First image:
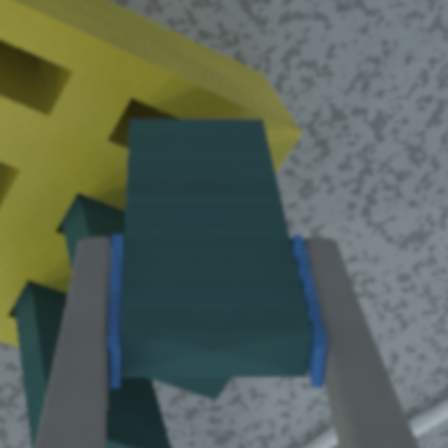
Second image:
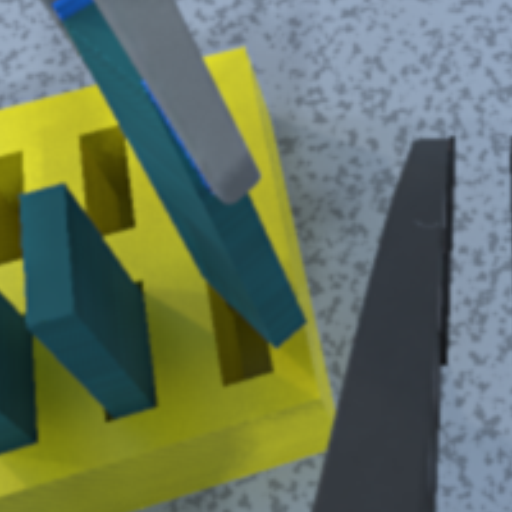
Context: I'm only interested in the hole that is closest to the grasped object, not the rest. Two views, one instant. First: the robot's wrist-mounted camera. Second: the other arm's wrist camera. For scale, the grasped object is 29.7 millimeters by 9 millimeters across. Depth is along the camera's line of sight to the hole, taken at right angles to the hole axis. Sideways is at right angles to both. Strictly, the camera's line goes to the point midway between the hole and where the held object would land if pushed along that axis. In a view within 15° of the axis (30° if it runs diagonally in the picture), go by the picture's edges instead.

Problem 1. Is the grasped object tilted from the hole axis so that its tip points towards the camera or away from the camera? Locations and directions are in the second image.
Towards
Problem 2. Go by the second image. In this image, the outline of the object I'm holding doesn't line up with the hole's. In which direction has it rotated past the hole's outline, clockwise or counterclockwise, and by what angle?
Counterclockwise, 29°.
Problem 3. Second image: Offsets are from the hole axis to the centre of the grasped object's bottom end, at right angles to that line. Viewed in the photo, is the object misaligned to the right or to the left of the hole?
Right
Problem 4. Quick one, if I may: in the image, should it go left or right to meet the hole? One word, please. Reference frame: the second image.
left
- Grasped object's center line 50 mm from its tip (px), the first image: [205, 248]
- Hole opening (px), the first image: [180, 145]
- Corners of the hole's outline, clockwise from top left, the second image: [202, 262], [250, 248], [274, 371], [222, 387]
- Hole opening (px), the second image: [237, 315]
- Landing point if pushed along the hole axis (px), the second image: [258, 308]
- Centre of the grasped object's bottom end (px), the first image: [195, 136]
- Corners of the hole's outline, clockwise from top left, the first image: [131, 97], [251, 150], [225, 190], [106, 140]
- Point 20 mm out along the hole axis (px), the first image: [199, 187]
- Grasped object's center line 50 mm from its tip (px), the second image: [184, 161]
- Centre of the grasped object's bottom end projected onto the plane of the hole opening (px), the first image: [191, 127]
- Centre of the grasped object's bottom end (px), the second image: [253, 299]
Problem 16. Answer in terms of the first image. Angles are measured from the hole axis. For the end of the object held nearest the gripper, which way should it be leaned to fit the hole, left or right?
right
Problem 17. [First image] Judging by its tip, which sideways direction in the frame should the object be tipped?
Left
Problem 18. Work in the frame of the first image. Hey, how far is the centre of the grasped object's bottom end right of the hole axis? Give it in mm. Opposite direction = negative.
4.0
